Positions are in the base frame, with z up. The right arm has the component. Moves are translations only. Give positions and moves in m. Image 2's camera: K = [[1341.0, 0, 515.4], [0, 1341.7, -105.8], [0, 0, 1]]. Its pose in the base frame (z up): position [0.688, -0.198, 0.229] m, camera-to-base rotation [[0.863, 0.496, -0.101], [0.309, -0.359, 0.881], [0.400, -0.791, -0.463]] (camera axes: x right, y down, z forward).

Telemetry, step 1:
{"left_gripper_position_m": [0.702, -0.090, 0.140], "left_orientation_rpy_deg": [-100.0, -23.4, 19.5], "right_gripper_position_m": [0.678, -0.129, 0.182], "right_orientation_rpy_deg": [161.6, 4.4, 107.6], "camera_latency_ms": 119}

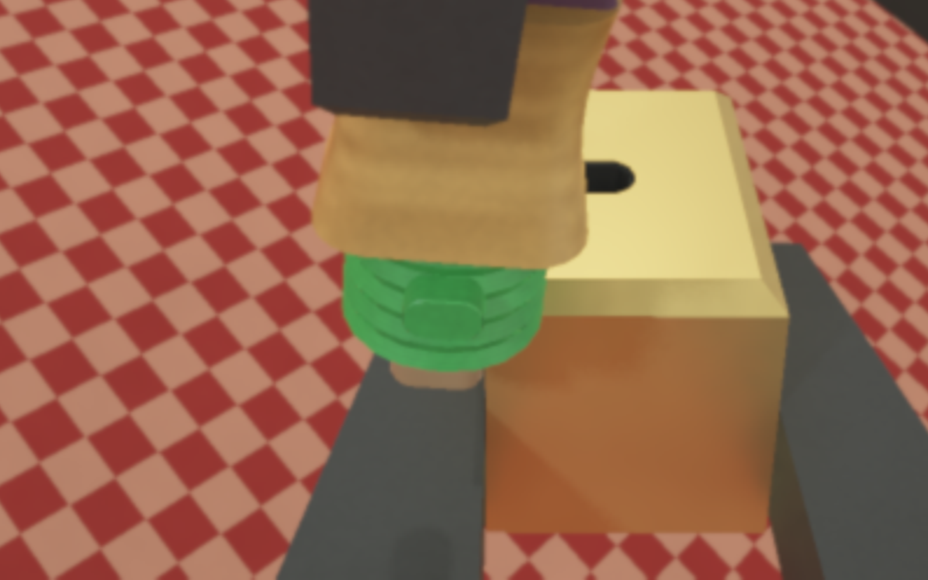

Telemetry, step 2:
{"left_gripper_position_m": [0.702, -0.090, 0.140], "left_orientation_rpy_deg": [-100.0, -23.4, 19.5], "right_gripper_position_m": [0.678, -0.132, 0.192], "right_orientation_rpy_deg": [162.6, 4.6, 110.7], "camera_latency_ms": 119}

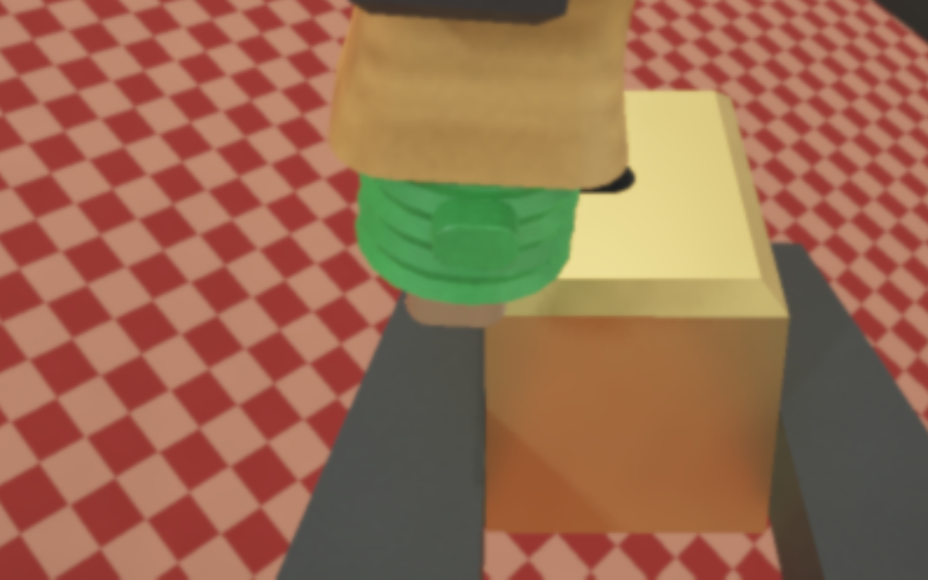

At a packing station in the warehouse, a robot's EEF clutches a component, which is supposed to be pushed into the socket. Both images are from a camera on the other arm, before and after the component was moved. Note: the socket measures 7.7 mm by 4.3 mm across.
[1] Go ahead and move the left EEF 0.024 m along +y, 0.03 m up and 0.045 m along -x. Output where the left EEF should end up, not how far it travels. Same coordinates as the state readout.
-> [0.657, -0.066, 0.170]
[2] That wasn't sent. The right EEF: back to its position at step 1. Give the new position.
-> [0.678, -0.129, 0.182]
